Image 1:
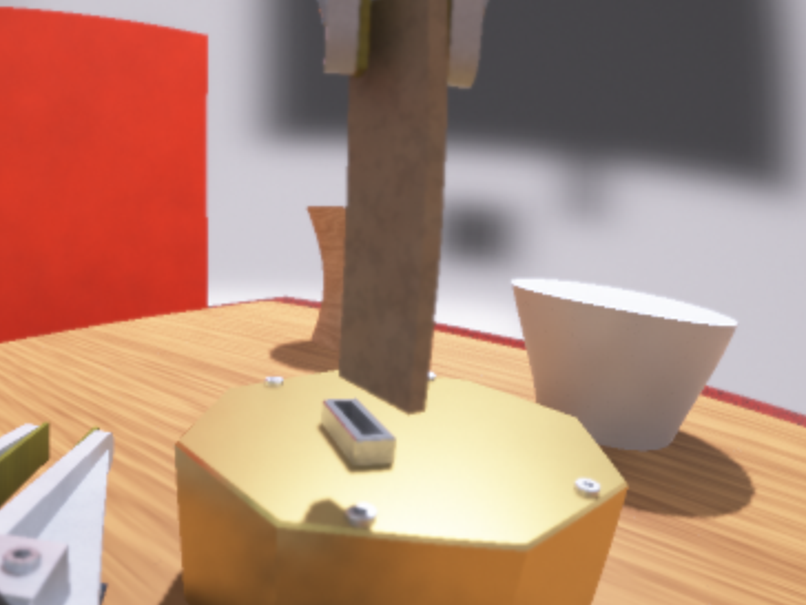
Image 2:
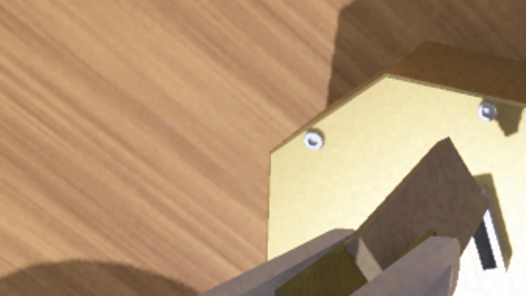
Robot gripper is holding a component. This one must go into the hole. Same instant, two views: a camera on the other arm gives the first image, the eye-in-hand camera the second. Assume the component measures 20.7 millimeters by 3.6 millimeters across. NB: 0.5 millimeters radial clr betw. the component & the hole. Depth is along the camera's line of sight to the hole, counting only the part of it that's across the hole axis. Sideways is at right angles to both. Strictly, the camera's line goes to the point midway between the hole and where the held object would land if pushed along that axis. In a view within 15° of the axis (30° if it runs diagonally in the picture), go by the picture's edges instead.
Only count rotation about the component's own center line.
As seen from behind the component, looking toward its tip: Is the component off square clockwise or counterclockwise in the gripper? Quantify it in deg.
Counterclockwise, 30°
